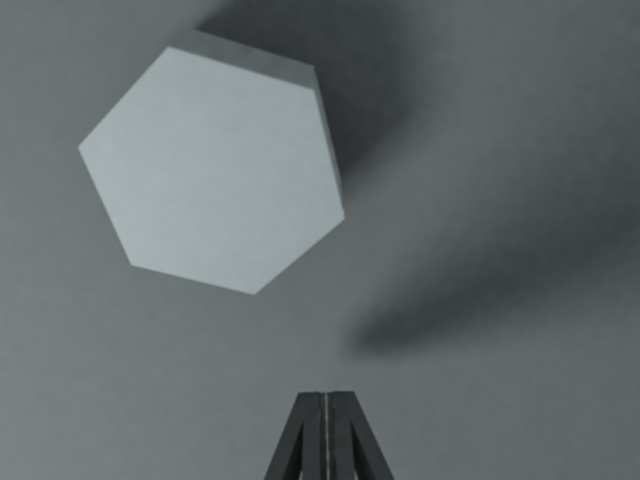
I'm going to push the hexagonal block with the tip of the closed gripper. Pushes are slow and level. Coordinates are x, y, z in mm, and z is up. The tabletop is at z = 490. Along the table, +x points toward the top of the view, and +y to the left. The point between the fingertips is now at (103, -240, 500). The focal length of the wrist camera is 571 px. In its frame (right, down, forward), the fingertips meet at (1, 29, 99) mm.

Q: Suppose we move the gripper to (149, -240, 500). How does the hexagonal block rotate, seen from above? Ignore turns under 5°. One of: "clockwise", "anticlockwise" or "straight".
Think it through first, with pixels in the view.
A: The push goes from (326, 405) to (326, 151).
In the view, it goes mostly up.
The center of mass is at (223, 164). Projected to the push's height, it's at (220, 171).
The push's line passes right of the center of mass.
Pushing up, right of the center of mass, turns it counterclockwise.
Answer: anticlockwise
